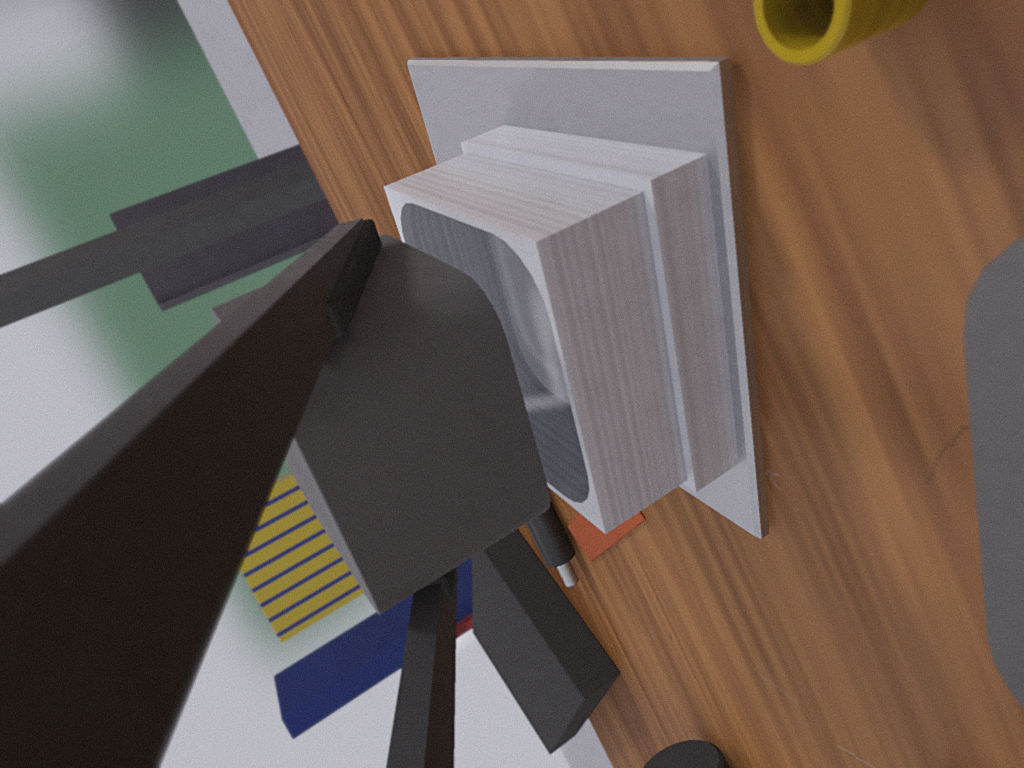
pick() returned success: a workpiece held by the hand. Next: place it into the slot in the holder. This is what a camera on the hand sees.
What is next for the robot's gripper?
It's lined up and straight, so guide it straight in.
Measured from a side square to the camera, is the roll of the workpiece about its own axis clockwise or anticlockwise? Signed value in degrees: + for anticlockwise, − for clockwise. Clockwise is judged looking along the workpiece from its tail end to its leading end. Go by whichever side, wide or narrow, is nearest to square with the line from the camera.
-30
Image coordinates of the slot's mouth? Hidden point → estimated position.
[488, 350]
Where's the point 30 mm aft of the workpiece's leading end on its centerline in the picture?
[320, 442]
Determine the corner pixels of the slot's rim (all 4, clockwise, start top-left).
[388, 193], [532, 248], [599, 525], [461, 412]
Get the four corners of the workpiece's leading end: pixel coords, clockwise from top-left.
[371, 225], [492, 285], [560, 528], [441, 422]
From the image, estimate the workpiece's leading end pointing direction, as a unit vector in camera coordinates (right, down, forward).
[0.83, -0.45, 0.34]
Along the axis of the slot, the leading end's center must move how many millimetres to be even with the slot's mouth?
6.2 mm
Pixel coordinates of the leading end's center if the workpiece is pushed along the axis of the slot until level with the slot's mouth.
[487, 355]
